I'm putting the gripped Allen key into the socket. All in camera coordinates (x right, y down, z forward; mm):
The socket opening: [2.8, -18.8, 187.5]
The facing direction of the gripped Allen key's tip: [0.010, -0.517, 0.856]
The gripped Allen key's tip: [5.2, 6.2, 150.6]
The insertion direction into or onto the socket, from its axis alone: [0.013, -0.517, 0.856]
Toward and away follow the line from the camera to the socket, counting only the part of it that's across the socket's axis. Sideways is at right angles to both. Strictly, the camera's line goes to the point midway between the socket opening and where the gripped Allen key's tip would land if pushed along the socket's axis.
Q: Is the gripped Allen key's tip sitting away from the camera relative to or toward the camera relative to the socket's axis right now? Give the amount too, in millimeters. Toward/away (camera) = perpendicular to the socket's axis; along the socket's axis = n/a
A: Away, 2.3 mm

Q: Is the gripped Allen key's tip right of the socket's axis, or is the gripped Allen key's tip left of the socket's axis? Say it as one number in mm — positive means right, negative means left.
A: 2.9

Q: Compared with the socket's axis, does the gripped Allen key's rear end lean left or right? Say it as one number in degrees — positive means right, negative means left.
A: 0
